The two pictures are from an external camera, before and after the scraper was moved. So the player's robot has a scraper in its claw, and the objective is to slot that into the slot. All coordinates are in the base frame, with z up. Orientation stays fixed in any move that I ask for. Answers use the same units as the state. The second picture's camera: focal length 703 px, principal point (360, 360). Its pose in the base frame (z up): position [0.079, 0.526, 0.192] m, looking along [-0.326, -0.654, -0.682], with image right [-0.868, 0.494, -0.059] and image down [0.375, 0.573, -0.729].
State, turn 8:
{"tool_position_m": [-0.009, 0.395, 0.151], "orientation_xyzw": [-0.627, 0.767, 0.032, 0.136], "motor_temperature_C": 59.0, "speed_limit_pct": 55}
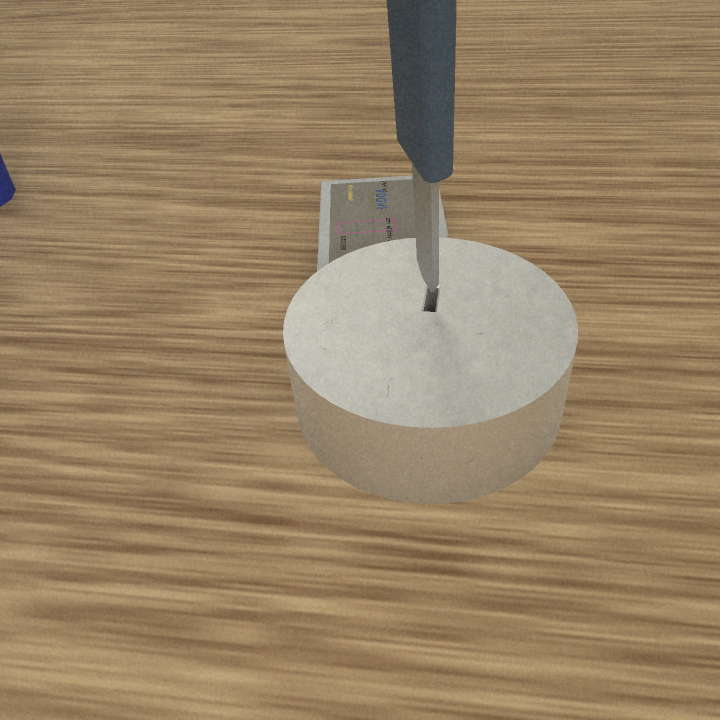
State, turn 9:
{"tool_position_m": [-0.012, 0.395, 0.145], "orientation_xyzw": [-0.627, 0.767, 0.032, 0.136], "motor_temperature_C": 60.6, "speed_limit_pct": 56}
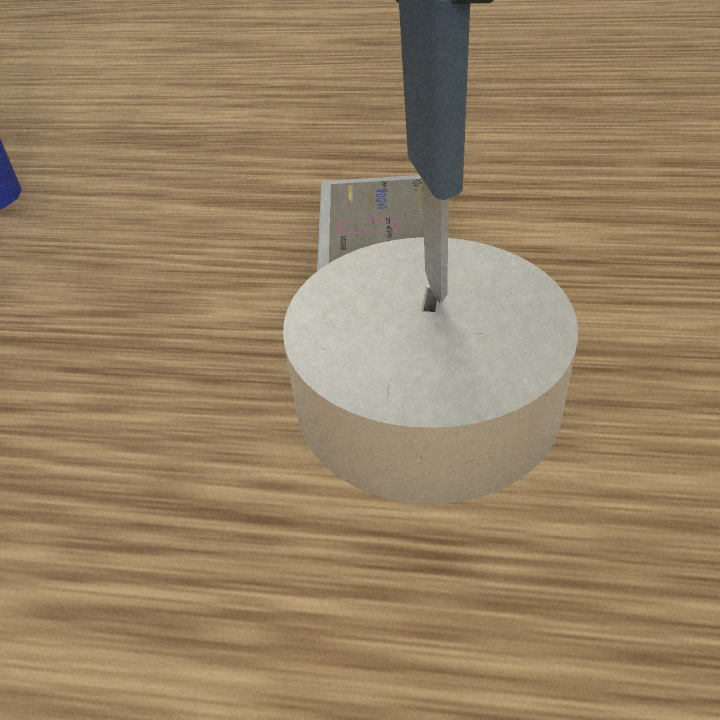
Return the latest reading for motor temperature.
60.6 C
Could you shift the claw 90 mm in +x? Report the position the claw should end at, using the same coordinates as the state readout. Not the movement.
[0.078, 0.395, 0.145]
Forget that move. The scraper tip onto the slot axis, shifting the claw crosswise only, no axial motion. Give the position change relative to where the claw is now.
[0.001, -0.001, 0.000]
